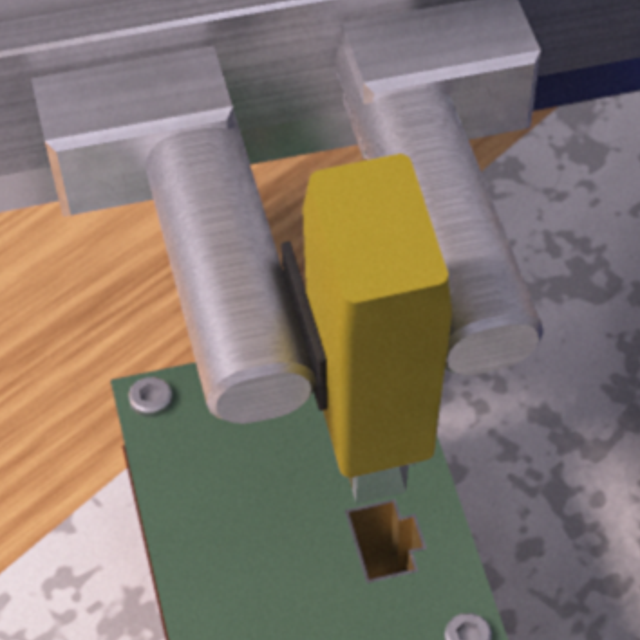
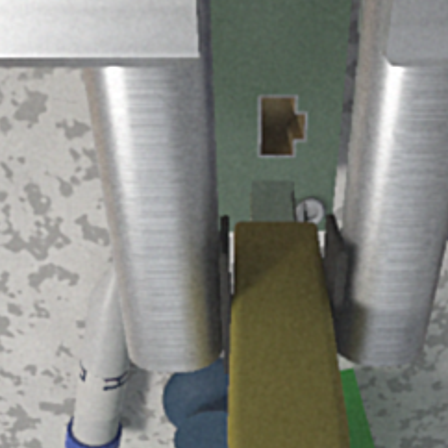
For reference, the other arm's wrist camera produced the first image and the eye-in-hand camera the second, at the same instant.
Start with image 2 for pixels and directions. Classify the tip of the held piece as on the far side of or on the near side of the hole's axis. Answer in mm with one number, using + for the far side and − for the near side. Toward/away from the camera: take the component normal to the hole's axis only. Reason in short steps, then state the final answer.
Image 2: tip at [271, 209], hole at [277, 127]
Image 1: tip at [369, 459], hole at [381, 540]
Let g be the gap along the axis, d the offset away from image 2's camera, and s the offset to the right in image 2
s ≈ -3.9 mm
In image 2 it looks 12.6 mm out along the axis: 0.31 g + 0.95 d + 0.05 s = 12.6
In image 1 it looks 10.5 mm out along the axis: 0.5 g - 0.77 d + 0.4 s = 10.5
Solving: g = 29.9 mm, d = 3.7 mm
=> 3.7
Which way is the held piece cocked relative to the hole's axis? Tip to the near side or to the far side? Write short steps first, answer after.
If it were straight, the held piece would be seen about 26° from end-on
It's seen about 34° from end-on
Its rear end leans 34 - 26 = 8° to the far side, so its tip points to the near side
=> Near side
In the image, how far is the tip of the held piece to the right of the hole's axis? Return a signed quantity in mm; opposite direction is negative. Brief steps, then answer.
Tip at [271, 209], hole at [277, 127]
Gap along the axis ≈ 29.9 mm
Pushed straight in, it lands at [262, 147]
Its miss has a component of 18.7 px left
Scale that way ≈ 4.81 px/mm
Offset = 18.7 / 4.81 = 3.9 mm
=> -3.9
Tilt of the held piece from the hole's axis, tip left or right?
Right
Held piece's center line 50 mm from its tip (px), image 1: [376, 253]
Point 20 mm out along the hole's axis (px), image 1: [382, 467]
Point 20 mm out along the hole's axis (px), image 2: [285, 162]
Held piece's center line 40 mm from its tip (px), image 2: [281, 403]
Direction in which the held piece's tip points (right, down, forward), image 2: [-0.02, -0.68, 0.73]
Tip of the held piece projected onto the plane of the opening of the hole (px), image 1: [368, 570]
